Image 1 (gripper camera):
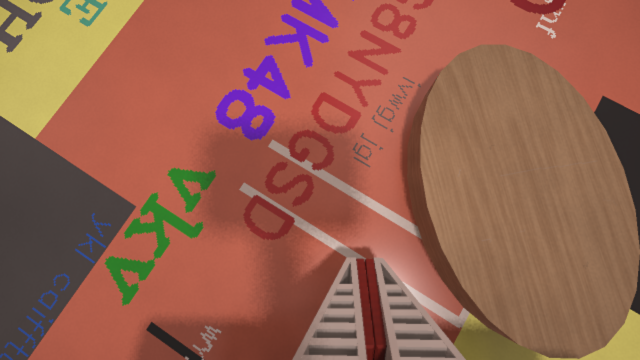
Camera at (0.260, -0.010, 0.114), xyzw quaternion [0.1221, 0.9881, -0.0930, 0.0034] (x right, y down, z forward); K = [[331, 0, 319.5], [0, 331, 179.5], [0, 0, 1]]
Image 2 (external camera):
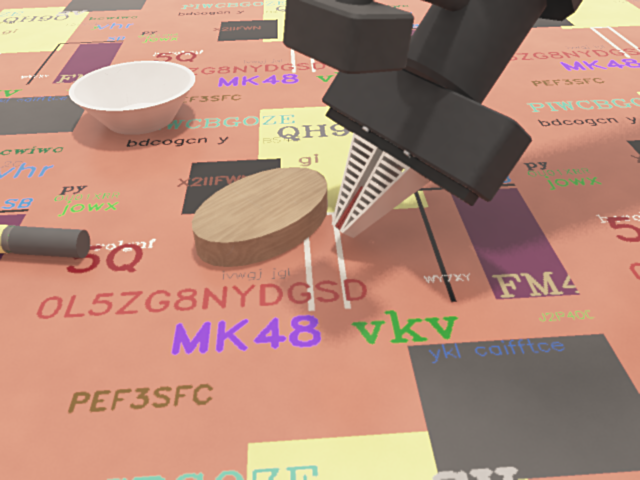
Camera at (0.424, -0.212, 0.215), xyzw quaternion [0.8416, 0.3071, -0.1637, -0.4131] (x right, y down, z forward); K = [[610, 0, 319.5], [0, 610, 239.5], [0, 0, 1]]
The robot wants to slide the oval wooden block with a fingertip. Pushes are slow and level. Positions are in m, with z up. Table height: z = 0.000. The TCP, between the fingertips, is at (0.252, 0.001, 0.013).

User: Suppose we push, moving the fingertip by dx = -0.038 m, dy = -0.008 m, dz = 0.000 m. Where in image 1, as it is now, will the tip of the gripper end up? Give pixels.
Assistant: (478, 211)

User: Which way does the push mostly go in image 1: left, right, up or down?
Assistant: right

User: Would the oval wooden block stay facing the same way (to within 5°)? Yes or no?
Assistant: Yes

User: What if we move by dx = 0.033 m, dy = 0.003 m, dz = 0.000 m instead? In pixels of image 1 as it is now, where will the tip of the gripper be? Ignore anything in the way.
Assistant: (257, 306)

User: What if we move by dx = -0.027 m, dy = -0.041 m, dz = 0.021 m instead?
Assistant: (430, 92)
